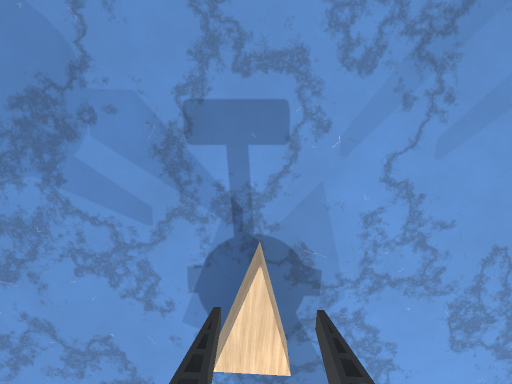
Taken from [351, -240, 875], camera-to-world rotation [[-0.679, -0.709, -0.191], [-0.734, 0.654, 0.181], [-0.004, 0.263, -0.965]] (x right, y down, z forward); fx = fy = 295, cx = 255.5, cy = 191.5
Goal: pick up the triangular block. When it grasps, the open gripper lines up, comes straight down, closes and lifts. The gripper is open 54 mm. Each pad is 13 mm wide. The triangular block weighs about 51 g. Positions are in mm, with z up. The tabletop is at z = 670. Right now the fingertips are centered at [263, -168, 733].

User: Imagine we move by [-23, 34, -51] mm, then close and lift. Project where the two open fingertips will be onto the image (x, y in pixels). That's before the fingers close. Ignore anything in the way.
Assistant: [217, 316] and [287, 318]

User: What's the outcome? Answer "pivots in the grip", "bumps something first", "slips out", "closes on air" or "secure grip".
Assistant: secure grip

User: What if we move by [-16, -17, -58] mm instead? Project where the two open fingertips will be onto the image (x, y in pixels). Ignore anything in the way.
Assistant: [261, 266] and [332, 268]

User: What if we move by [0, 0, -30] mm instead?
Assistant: [226, 286] and [307, 288]
